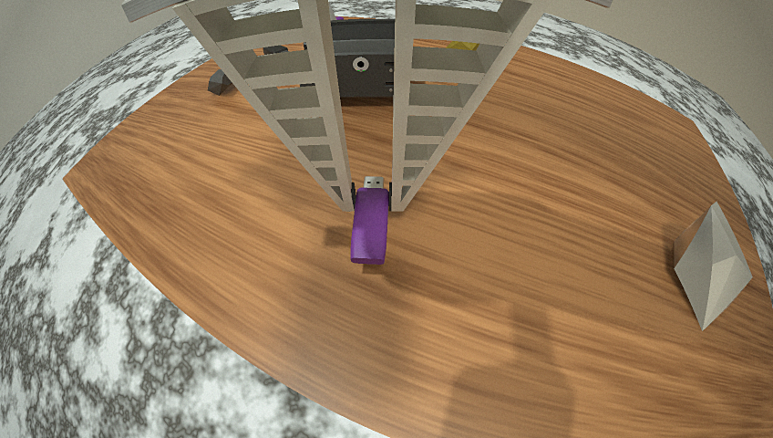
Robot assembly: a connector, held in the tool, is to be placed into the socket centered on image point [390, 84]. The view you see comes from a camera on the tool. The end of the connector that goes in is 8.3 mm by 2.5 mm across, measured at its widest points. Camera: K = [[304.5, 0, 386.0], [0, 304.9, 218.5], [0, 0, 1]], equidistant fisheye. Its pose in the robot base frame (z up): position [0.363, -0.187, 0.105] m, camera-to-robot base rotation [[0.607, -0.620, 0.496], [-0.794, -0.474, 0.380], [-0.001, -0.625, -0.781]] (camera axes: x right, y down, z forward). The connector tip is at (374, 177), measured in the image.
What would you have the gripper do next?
Tilt the connector's back end 9.6° towards the camera, pivoting on its tip. Move the connector 6.5 mm right. Then push it straight in.

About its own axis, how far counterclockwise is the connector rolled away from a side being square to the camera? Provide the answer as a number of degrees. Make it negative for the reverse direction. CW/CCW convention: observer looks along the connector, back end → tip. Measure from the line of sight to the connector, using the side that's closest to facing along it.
5.2

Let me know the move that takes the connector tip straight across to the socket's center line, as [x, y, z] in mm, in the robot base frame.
[3.8, -5.2, 0.1]

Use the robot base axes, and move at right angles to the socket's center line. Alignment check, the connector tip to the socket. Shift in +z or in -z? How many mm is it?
0.1 mm +z

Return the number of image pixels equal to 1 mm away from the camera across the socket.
1.4

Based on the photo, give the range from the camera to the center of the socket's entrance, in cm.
19.9 cm

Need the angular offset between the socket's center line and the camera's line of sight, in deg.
26.0

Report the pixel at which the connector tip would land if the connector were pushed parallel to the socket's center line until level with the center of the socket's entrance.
(380, 84)
